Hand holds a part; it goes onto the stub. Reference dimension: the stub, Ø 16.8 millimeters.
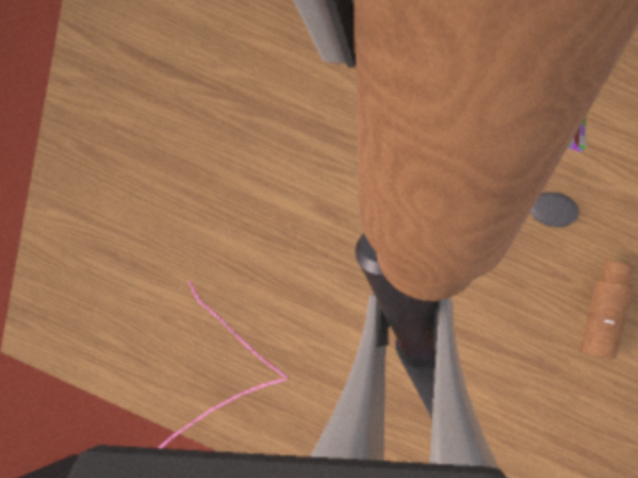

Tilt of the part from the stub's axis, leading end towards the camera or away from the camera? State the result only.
Away

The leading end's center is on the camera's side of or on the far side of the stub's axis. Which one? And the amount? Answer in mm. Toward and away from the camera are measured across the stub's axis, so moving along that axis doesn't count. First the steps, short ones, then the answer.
Leading end at [429, 254], stub at [386, 242]
Gap along the axis ≈ 3.8 mm
Pushed straight on, it lands at [431, 264]
Its miss has a component of 33.3 px towards the camera
Scale that way ≈ 3.23 px/mm
Offset = 33.3 / 3.23 = 10.3 mm
Final answer: Camera's side, 10.3 mm

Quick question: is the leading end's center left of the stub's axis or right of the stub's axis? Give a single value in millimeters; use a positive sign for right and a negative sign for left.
8.9

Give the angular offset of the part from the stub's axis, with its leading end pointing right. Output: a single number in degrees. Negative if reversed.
-13

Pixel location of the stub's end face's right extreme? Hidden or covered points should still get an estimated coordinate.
[411, 235]

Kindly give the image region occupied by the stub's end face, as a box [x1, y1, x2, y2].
[360, 222, 411, 263]

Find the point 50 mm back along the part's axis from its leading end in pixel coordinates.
[475, 79]

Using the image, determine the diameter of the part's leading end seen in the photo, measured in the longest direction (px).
103 px

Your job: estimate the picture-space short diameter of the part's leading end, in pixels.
88 px

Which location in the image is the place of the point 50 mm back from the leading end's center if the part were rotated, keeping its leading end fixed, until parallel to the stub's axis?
[371, 33]
